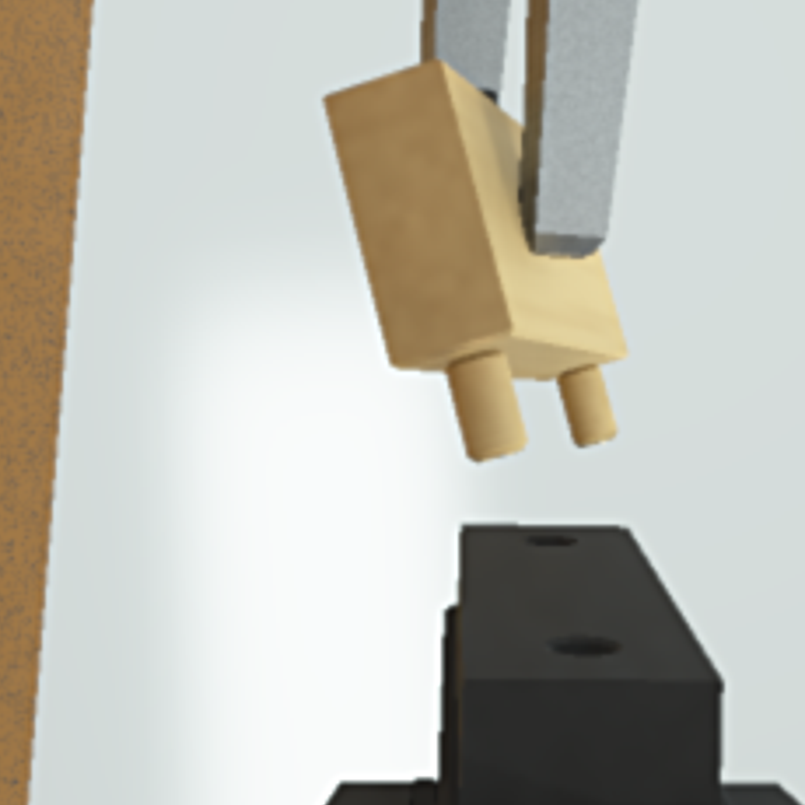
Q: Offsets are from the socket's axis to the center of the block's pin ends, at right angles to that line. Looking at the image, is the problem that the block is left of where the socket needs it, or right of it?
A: It's left of it.

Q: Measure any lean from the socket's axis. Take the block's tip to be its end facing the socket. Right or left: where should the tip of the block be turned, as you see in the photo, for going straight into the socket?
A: left

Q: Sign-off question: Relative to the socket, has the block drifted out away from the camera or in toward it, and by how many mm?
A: In toward the camera, 5.0 mm

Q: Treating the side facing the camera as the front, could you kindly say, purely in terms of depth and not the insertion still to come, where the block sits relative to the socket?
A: In front of it

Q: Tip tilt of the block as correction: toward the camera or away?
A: As correction, the tip should be tilted 9° away from the camera.
